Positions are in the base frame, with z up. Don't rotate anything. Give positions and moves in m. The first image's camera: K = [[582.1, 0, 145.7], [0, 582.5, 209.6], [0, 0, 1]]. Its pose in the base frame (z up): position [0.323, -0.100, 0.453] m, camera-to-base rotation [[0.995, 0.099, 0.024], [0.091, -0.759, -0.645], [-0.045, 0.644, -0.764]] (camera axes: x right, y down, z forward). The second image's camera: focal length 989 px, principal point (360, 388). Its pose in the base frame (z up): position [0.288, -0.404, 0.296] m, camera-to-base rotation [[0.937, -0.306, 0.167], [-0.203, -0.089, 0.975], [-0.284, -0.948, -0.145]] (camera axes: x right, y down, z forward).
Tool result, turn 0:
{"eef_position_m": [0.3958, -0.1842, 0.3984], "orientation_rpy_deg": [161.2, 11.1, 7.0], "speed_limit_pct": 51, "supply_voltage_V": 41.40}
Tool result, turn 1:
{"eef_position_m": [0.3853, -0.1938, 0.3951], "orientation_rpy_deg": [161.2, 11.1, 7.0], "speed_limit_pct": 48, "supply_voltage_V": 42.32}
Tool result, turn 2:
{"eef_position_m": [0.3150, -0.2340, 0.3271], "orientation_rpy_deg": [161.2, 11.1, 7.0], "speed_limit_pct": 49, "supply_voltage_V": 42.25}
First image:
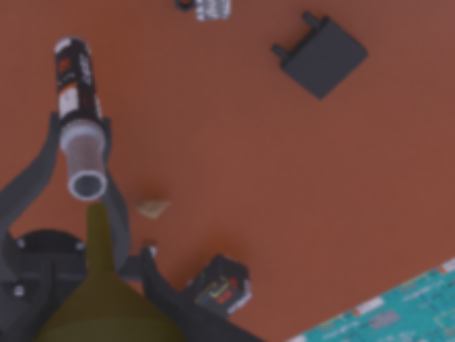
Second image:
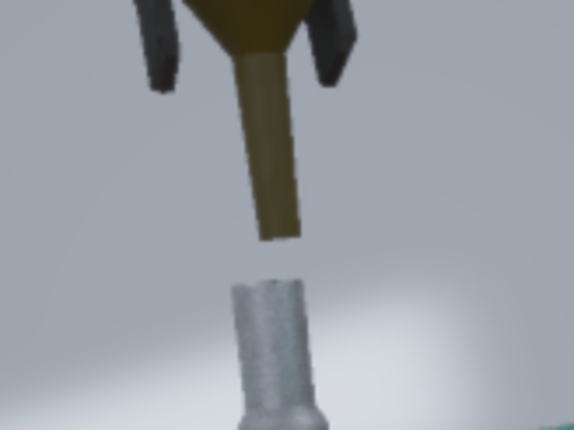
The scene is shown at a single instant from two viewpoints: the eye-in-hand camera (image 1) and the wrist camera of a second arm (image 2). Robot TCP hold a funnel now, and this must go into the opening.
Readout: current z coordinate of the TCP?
0.3271
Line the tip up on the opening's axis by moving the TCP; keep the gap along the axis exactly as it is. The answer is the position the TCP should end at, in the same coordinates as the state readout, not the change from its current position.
[0.3124, -0.2291, 0.3276]
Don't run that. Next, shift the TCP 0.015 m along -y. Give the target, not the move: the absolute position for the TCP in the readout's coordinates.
[0.3150, -0.2490, 0.3271]
